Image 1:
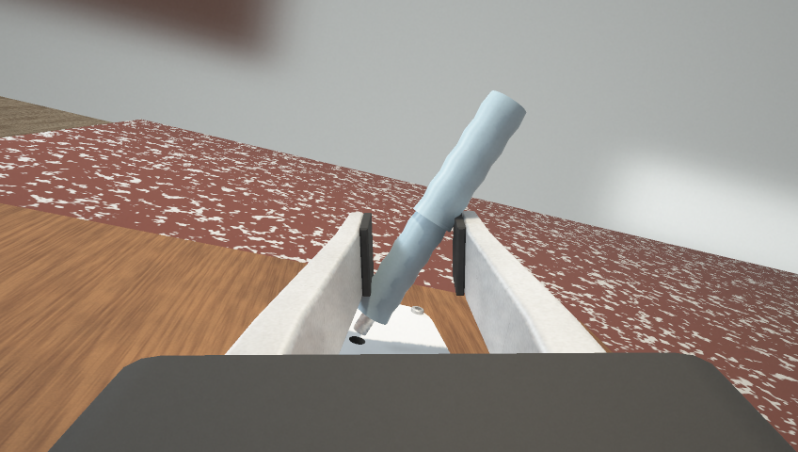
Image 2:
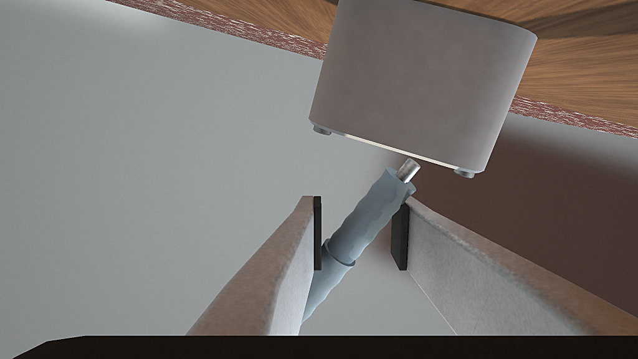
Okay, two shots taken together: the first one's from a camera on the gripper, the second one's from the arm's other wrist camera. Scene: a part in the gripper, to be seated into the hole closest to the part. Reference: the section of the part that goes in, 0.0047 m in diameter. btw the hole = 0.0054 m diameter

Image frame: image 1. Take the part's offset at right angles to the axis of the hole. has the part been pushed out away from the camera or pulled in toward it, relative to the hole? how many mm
pulled in toward the camera, 3.8 mm
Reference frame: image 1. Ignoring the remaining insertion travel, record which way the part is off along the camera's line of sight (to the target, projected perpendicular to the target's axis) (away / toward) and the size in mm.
Toward, 3.8 mm
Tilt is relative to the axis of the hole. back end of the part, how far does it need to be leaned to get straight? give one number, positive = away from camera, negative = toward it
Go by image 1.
-7.5°
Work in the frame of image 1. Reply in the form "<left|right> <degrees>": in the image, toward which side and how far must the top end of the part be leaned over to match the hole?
left 18.8
